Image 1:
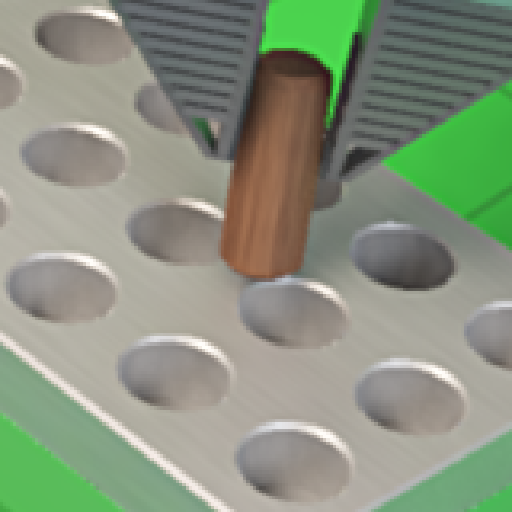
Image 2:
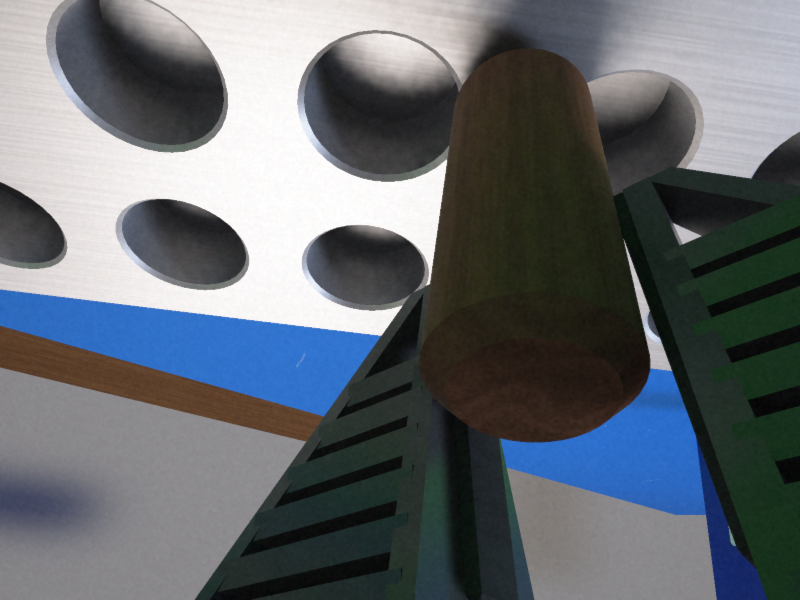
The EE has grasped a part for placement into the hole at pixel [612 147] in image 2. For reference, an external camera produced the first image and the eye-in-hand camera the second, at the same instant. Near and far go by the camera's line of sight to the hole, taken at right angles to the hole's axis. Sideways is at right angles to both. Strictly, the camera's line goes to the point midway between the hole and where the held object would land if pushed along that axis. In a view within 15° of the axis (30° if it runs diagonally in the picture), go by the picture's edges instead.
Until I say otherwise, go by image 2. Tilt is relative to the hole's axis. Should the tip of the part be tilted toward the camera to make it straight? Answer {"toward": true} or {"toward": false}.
{"toward": true}

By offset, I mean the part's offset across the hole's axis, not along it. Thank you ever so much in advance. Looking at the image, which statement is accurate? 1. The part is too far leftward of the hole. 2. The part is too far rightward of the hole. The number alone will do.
1

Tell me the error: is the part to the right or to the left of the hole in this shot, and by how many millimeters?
To the left, 8.9 millimeters

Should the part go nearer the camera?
No
